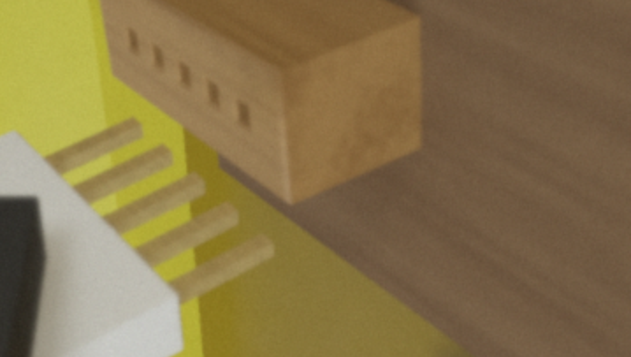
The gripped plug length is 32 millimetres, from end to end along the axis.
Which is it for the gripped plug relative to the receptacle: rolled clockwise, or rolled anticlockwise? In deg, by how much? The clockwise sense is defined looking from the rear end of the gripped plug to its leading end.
Clockwise, 9°
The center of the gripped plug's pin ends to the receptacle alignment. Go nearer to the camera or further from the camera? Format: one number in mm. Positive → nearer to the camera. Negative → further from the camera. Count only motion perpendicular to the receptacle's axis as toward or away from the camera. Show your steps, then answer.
Leading end at [199, 182], receptacle at [183, 75]
Gap along the axis ≈ 5.7 mm
Pushed straight in, it lands at [253, 160]
Its miss has a component of 35.0 px nearer to the camera
Scale that way ≈ 4.59 px/mm
Offset = 35.0 / 4.59 = 7.6 mm
=> -7.6
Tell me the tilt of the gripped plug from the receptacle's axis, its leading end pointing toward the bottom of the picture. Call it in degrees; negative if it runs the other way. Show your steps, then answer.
Leading end at [199, 182]
10 mm back along its center line: [103, 229]
If it were straight, that would be at [100, 224]
The difference has a component of 6.3 px toward the bottom of the picture
At about 11.75 px/mm, that's 6.3 / 11.75 = 0.5 mm
Its rear end leans asin(0.5 / 10) = 3° that way, so its leading end points toward the top of the picture
=> -3
